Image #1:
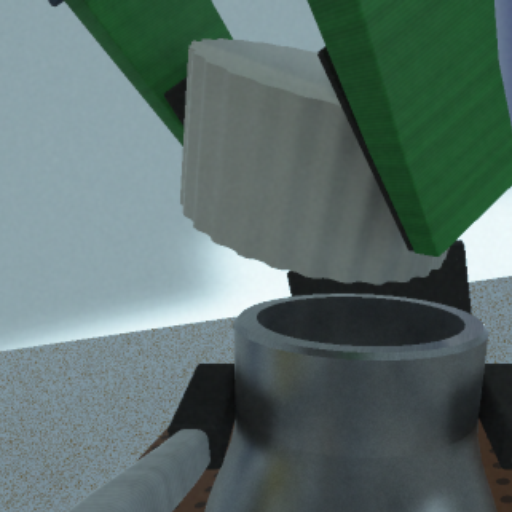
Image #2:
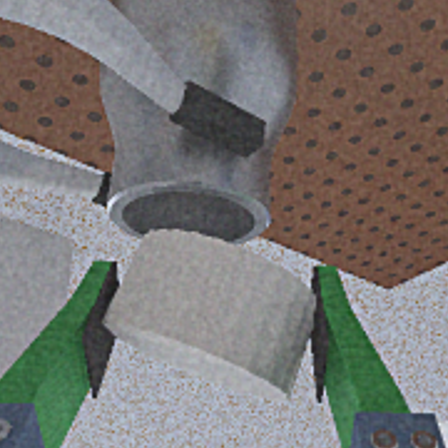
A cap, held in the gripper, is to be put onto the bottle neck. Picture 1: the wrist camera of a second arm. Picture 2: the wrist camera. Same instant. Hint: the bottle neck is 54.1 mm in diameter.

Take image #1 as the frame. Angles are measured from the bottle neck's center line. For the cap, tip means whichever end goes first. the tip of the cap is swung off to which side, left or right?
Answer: left
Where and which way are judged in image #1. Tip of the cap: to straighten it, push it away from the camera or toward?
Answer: Toward
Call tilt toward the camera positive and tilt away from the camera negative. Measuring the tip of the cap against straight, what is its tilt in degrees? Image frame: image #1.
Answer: -16°
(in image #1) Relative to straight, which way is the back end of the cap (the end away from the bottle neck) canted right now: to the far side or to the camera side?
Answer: Camera side
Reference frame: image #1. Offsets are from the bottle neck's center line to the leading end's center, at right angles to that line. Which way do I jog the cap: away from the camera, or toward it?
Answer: toward
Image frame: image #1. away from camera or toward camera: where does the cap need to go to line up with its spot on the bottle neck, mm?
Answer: toward camera, 10.3 mm
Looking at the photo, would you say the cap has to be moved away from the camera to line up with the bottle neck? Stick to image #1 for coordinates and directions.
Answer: No
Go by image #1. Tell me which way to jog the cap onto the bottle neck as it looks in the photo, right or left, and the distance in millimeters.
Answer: Right, 10.1 millimeters
